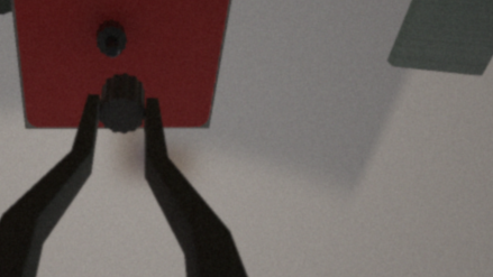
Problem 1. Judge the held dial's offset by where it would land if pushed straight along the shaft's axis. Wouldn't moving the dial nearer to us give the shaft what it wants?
Yes
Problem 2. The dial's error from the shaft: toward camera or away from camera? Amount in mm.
Away from camera, 2 mm.
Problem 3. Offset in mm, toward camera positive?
-2 mm
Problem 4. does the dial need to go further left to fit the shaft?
yes
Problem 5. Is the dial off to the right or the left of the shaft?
It's off to the right.
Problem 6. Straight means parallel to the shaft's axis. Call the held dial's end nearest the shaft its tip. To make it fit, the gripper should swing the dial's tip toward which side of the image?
Left
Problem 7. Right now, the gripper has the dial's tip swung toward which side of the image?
Right
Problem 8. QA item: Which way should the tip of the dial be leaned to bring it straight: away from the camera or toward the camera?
The tip should be leaned 11° away from the camera.
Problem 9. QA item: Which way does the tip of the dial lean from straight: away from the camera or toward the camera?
The tip leans 11° toward the camera.
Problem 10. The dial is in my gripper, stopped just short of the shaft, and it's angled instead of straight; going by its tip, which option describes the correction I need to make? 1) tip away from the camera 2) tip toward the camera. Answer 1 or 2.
1
